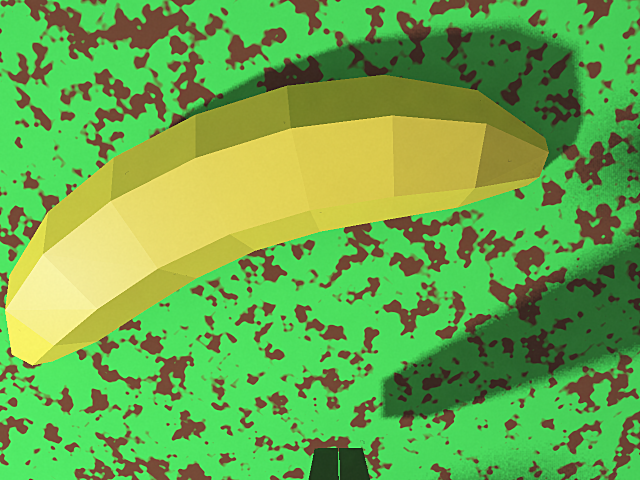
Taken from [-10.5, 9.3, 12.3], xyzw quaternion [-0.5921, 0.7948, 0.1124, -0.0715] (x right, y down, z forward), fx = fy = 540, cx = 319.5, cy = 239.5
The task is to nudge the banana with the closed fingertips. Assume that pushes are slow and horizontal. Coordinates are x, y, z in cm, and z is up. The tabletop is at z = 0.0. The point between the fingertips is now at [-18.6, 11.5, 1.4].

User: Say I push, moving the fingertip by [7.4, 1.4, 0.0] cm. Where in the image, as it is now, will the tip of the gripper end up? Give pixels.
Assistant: [172, 183]

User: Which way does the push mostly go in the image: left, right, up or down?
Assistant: up

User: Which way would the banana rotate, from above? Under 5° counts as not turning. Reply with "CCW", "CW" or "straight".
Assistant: CW

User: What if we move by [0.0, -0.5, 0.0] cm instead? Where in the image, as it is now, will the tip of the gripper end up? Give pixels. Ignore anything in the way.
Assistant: [359, 458]

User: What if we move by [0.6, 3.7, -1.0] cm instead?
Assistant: [194, 454]
